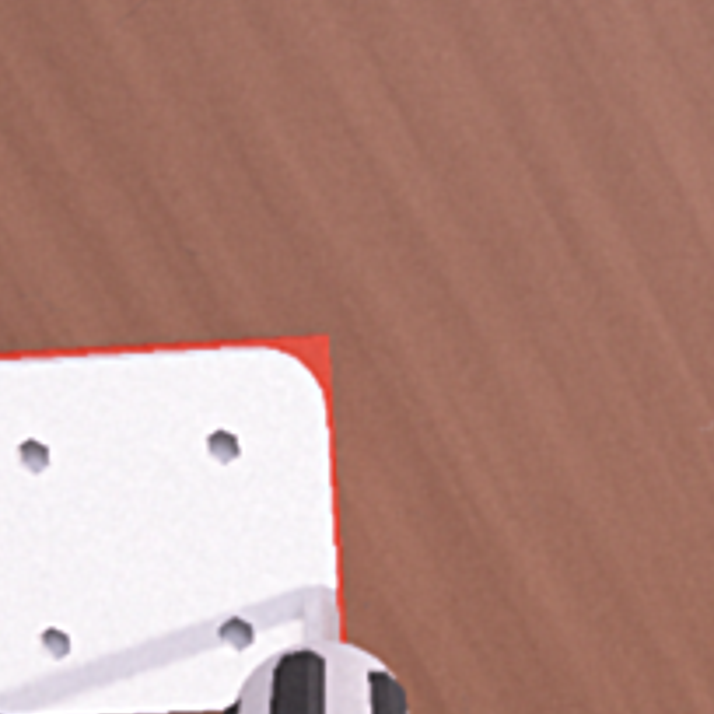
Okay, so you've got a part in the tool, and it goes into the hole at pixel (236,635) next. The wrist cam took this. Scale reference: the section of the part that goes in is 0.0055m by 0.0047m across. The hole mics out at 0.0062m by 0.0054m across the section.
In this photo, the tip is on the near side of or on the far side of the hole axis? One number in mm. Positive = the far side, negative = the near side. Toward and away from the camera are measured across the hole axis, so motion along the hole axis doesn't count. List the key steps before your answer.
Tip at [321, 597], hole at [236, 635]
Gap along the axis ≈ 1.3 mm
Pushed straight in, it lands at [321, 595]
Its miss has a component of 55.0 px to the near side
Scale that way ≈ 6.02 px/mm
Offset = 55.0 / 6.02 = 9.1 mm
Answer: -9.1

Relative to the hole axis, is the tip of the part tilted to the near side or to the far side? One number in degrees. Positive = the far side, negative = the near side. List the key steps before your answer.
If it were straight, the part would be seen about 15° from end-on
It's seen about 16° from end-on
Its rear end leans 16 - 15 = 1° to the far side, so its tip points to the near side
Answer: -1

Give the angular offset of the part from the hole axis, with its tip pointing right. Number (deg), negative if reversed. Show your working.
Tip at [321, 597]
50 mm back along its center line: [320, 701]
If it were straight, that would be at [311, 695]
The difference has a component of 9.5 px right
At about 7.7 px/mm, that's 9.5 / 7.7 = 1.2 mm
Its rear end leans asin(1.2 / 50) = 1° that way, so its tip points left
Answer: -1

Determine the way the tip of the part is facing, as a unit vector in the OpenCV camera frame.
[-0.03, -0.31, 0.95]

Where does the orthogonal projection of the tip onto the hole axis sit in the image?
[235, 637]

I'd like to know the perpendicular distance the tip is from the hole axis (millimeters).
15.2
